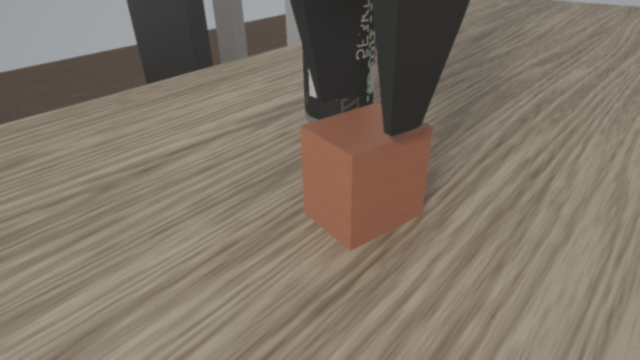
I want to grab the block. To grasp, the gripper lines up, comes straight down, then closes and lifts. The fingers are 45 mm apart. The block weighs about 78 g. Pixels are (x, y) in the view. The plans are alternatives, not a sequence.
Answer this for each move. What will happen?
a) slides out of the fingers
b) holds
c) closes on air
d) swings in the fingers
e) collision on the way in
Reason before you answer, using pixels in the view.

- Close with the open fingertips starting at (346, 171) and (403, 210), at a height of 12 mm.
Way in: clear.
The fingers overlap it by 37 mm from their tips.
Width at the pads: 38 mm
Once gripped, the pads press on it head-on.
Weight: about 78 g
Center of mass: (364, 172), 6 mm horizontally from the middle of where it's gripped
The pads can hold that.
Answer: b

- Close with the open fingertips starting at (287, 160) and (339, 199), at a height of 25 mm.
Way in: a finger hits the block at (357, 150).
Answer: e

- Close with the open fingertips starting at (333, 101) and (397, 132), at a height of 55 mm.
Way in: clear.
Between the pads: nothing. They close 6 mm short of it.
Answer: c

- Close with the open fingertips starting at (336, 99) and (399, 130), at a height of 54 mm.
Way in: clear.
Between the pads: nothing. They close 5 mm short of it.
Answer: c
